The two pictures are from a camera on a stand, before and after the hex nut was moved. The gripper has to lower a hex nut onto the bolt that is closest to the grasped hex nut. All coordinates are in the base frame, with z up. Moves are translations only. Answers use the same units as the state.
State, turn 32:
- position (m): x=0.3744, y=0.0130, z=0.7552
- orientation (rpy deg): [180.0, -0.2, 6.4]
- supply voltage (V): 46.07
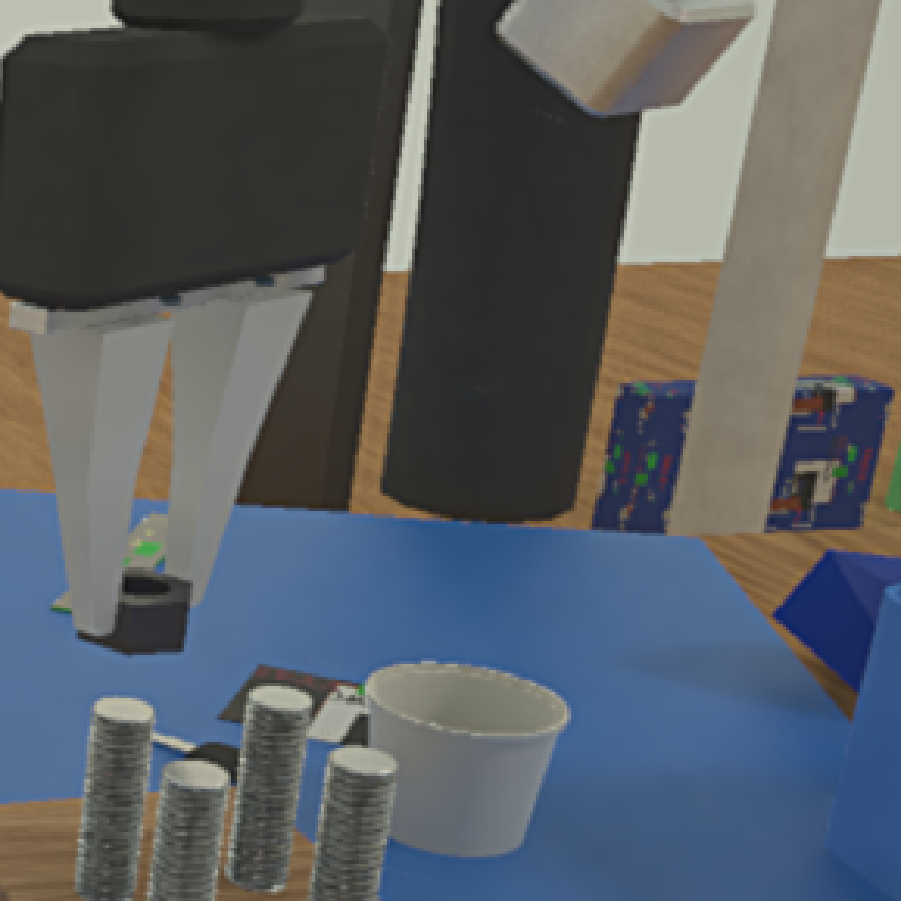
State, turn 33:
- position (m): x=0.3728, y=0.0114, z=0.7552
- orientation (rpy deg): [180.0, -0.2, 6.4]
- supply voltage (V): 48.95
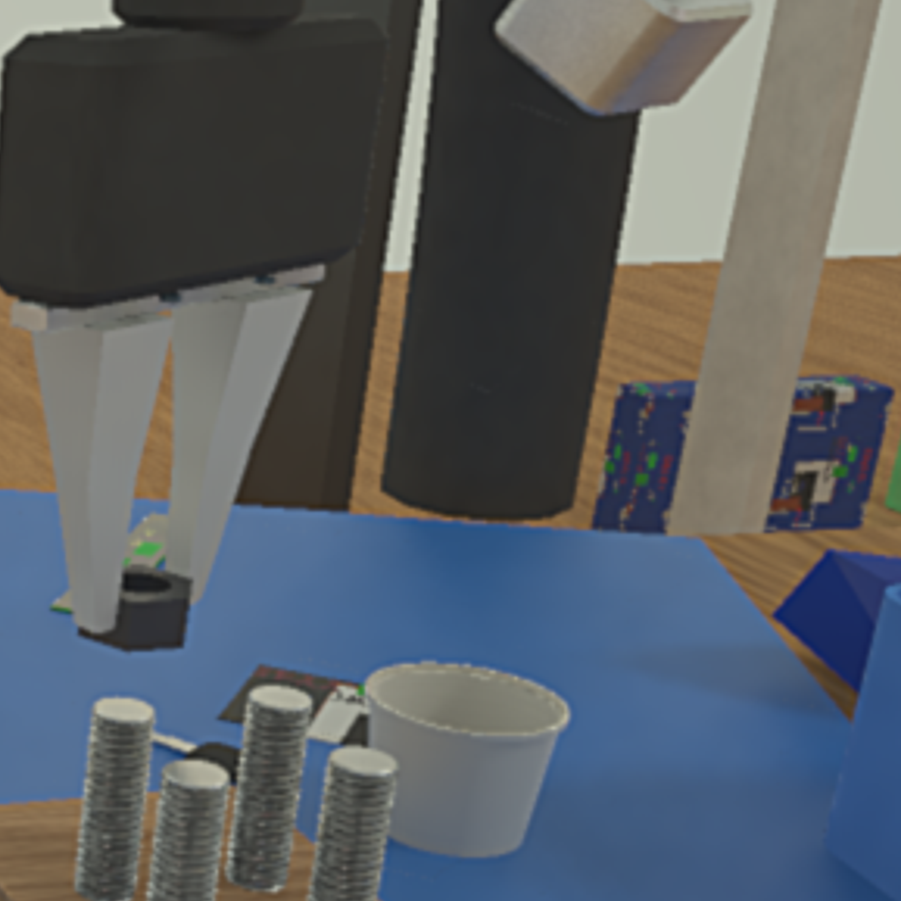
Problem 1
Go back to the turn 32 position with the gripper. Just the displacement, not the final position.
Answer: x=0.0016, y=0.0016, z=0.0000

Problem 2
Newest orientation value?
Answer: [180.0, -0.2, 6.4]

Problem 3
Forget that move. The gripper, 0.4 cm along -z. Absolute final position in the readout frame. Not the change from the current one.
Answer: x=0.3728, y=0.0114, z=0.7512
